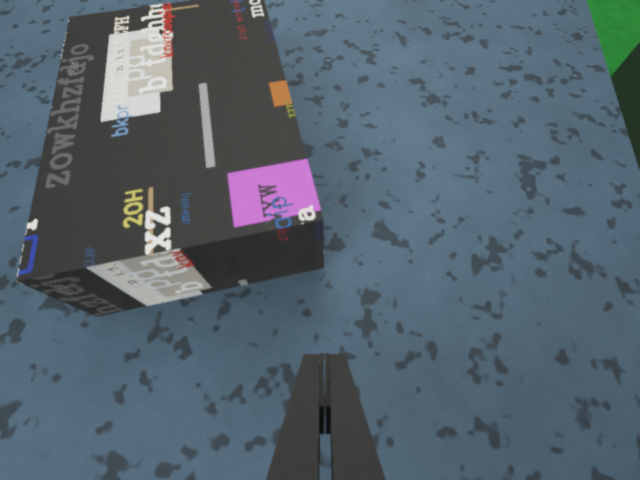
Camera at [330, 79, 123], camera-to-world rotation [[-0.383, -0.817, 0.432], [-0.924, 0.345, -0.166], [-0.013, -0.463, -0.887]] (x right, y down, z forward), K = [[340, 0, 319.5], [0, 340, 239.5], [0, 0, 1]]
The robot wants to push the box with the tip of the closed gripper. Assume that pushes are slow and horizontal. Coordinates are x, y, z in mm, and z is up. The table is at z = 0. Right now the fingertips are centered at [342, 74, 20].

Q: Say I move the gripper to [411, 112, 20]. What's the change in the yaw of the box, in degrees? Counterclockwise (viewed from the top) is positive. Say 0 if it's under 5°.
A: -16
